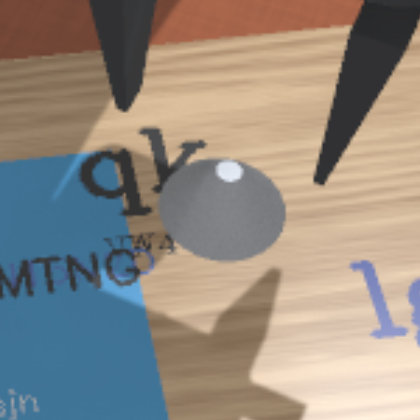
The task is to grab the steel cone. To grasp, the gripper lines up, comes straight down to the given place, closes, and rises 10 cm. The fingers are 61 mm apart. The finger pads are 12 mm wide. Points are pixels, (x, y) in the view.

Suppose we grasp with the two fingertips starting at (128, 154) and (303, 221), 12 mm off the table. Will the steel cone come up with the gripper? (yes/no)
no
